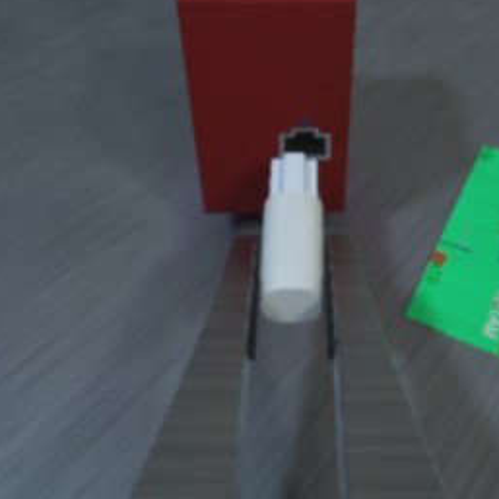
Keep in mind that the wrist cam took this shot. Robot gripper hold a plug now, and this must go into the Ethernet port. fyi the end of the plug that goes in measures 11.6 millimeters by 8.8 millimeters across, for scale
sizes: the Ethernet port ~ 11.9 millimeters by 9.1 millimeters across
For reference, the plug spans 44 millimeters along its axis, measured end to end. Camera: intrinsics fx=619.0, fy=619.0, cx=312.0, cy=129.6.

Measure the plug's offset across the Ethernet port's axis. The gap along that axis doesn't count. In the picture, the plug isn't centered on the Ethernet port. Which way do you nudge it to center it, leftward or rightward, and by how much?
Rightward, 2.8 mm
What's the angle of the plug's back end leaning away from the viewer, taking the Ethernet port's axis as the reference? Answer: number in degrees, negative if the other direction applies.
1
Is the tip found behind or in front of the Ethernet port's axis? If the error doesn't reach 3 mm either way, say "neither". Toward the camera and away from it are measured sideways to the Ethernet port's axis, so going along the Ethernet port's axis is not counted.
neither
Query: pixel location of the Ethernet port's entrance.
(304, 146)
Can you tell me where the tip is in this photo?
(294, 168)
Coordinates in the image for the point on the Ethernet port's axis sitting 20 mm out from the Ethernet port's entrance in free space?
(305, 196)
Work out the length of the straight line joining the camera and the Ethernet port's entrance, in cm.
17.3 cm
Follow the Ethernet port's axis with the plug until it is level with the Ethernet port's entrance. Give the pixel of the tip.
(294, 148)
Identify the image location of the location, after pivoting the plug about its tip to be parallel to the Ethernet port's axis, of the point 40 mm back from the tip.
(293, 289)
